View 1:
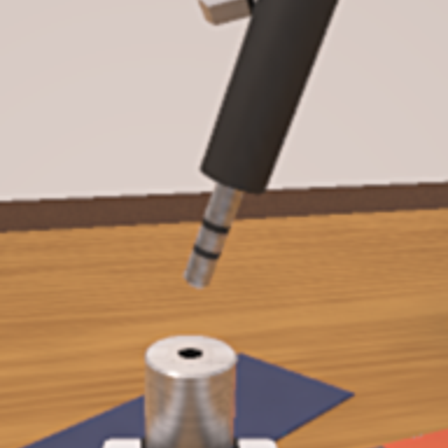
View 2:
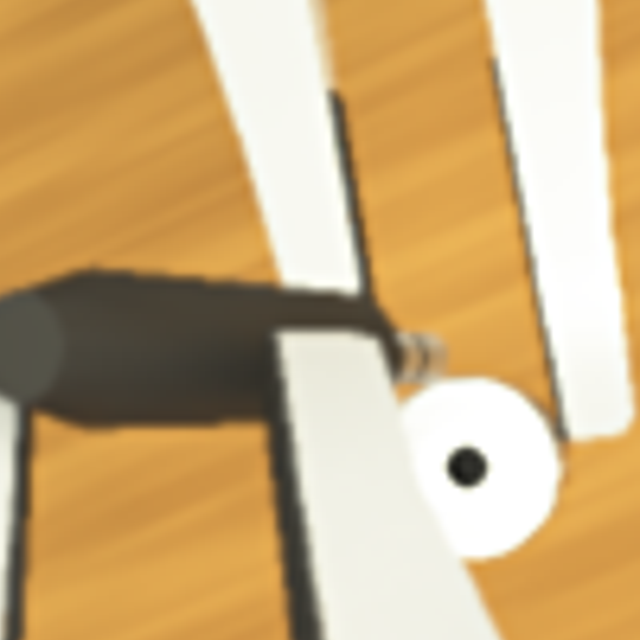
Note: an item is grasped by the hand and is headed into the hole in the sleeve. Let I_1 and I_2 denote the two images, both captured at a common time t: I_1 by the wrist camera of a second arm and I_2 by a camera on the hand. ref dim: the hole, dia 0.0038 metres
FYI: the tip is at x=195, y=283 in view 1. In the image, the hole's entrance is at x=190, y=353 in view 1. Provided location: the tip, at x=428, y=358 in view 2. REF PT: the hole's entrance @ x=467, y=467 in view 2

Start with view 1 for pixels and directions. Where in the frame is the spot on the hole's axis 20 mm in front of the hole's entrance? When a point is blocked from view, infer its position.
x=192, y=218
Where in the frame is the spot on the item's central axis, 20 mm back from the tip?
x=250, y=131
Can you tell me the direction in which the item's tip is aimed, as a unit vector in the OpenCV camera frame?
[-0.30, 0.85, 0.43]
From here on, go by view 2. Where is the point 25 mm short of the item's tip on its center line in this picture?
x=260, y=353
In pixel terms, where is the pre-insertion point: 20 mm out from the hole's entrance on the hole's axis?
x=443, y=476
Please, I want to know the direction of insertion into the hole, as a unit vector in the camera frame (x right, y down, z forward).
[0.26, 0.18, 0.95]
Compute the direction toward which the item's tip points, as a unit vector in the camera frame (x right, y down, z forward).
[0.54, 0.15, 0.83]
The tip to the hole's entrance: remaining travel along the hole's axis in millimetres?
13.7 mm
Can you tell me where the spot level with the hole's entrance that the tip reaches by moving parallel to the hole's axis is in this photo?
x=445, y=362
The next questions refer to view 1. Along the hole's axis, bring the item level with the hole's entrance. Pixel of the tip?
x=193, y=379
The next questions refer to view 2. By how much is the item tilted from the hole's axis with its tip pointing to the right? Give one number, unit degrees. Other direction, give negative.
18
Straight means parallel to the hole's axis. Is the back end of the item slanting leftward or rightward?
It slants leftward.
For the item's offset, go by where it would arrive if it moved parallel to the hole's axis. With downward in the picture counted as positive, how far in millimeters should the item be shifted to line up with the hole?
+7.7 mm
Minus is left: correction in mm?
1.3 mm
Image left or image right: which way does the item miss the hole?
Image left
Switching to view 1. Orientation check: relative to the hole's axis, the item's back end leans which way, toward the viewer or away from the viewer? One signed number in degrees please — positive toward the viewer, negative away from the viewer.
2
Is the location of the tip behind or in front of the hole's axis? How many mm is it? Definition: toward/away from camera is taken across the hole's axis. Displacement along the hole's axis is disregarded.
7.8 mm in front
